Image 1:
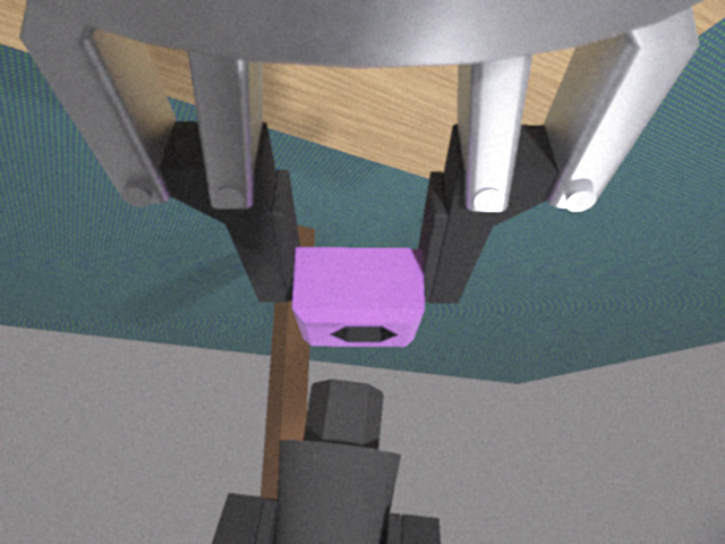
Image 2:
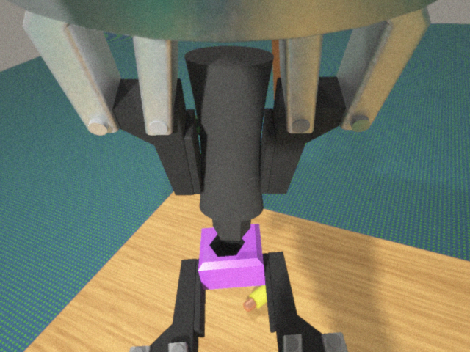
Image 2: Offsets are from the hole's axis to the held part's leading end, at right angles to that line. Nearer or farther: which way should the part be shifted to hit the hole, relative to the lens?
Farther
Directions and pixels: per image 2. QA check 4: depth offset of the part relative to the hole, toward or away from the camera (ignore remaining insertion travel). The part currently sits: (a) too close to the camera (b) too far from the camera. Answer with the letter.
a
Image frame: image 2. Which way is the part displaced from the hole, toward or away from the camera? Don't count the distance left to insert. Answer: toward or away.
toward
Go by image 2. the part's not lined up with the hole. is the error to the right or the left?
to the right
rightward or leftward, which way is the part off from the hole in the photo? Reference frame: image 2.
rightward
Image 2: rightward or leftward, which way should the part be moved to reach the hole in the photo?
leftward
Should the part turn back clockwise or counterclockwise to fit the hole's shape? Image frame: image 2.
counterclockwise
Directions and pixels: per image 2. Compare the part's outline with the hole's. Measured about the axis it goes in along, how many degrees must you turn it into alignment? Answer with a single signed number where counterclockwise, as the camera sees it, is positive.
+5 degrees
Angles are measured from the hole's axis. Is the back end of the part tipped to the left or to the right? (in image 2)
right
